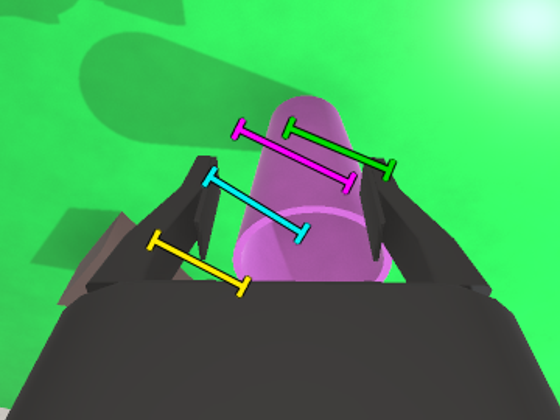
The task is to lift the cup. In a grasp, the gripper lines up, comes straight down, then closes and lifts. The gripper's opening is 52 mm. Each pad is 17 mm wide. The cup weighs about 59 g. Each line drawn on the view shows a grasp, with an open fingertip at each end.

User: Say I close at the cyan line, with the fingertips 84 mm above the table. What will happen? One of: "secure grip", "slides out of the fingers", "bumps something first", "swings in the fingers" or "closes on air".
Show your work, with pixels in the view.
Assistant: Open fingertips: [209, 176] and [302, 233]
Way in: clear.
The fingers overlap it by 18 mm from their tips.
Width at the pads: 6 mm
Once gripped, the pads press on it about 5° from head-on.
Weight: about 59 g
Center of mass: [308, 178], 30 mm horizontally from the middle of where it's gripped
The pads can hold that.
Answer: secure grip
